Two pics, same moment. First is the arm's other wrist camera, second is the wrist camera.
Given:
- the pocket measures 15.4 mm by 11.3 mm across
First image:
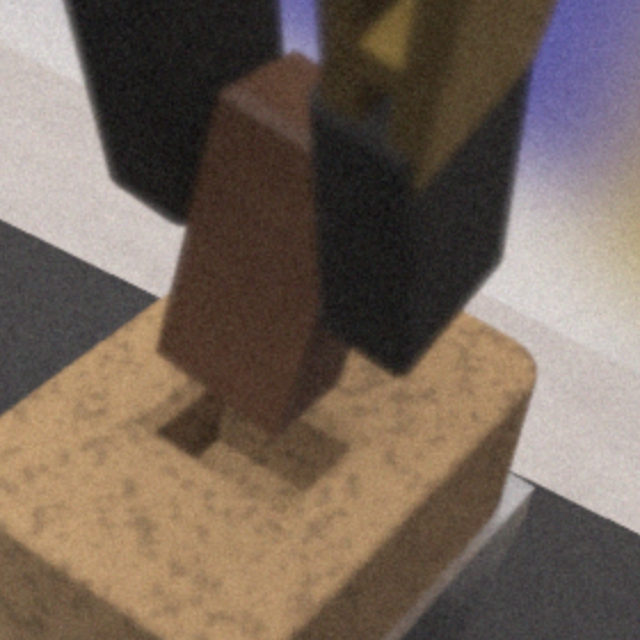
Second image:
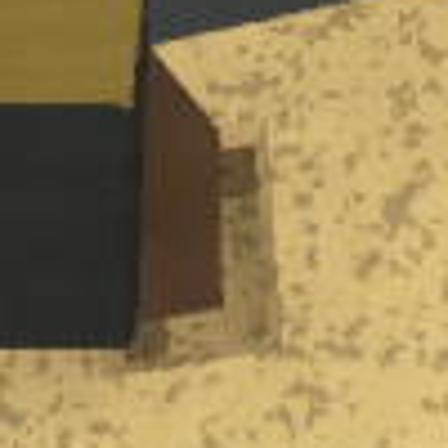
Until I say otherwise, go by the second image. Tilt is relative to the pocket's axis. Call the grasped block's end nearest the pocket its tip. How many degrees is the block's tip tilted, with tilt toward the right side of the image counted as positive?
3°
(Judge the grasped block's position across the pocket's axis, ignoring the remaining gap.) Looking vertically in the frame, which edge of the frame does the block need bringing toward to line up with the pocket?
The top edge
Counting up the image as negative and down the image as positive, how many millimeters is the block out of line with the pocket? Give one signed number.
+1.5 mm
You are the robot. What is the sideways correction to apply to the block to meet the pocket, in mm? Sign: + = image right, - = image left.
-0.7 mm
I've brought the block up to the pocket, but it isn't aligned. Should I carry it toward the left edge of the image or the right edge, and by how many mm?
The left edge, 0.7 mm
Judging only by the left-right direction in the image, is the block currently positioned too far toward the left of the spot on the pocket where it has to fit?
No
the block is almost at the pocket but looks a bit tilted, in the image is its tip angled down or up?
its tip is angled down.
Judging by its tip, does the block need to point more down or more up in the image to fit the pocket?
up
